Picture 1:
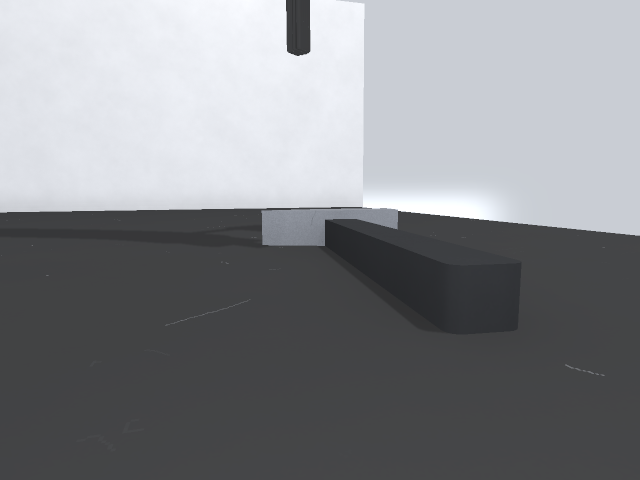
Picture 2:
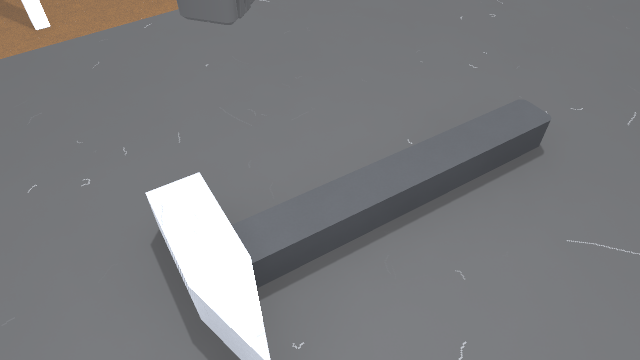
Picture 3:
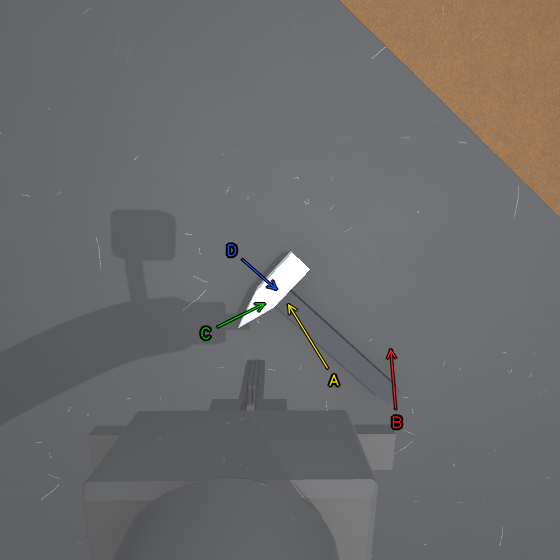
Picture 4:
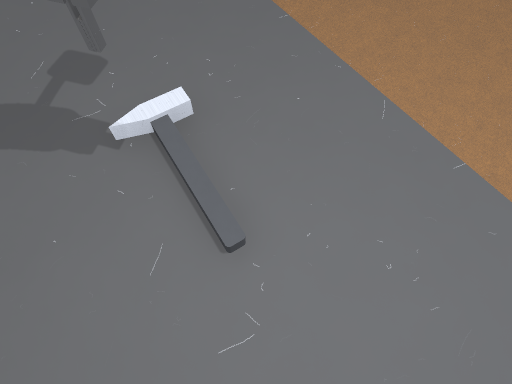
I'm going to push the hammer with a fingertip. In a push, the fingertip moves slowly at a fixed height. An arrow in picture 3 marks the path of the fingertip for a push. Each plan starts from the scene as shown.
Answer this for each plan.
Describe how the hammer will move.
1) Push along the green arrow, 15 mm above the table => It slides, and turns counterclockwise by about 20° (seen from above).
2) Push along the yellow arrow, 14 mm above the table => It slides, and turns counterclockwise by about 20° (seen from above).
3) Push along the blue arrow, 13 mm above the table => It slides along with almost no turn.
